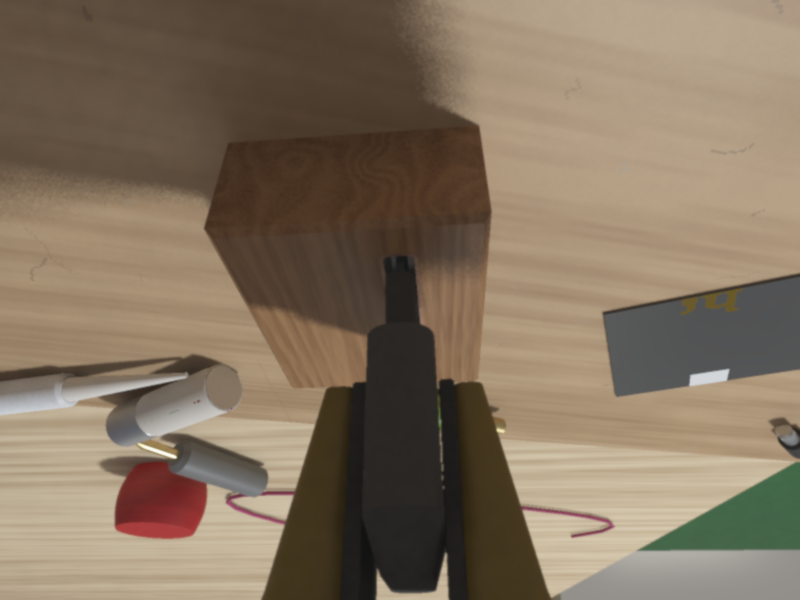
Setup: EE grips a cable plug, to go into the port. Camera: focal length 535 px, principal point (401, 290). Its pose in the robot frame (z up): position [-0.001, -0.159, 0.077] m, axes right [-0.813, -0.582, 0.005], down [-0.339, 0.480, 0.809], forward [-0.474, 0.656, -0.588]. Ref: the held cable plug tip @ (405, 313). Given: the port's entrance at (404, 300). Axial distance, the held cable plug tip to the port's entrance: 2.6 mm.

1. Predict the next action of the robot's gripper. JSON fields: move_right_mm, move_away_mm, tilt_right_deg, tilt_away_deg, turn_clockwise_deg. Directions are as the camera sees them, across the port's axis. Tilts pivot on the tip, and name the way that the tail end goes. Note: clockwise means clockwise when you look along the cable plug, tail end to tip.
{"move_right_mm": -0.2, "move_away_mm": -0.2, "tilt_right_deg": 0, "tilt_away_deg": 0, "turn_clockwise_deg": 0}
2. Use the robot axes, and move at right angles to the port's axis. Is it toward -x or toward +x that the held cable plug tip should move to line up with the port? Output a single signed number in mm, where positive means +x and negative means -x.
0.2
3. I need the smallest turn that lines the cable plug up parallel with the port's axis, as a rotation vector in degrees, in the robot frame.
[0, 0, 0]
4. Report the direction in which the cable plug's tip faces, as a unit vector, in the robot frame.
[0.01, 0.00, -1.00]
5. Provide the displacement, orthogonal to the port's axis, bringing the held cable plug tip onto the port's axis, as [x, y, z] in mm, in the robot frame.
[0.2, -0.1, 0.0]
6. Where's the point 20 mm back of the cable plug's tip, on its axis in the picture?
(407, 420)
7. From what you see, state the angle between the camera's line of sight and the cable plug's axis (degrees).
57°
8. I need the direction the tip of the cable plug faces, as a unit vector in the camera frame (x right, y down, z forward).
[-0.01, -0.81, 0.59]
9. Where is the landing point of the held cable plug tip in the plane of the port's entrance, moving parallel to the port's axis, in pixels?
(404, 301)
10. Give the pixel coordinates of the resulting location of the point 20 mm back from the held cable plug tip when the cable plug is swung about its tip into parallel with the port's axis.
(406, 420)
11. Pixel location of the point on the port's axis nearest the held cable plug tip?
(404, 313)
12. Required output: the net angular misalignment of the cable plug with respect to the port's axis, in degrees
0°
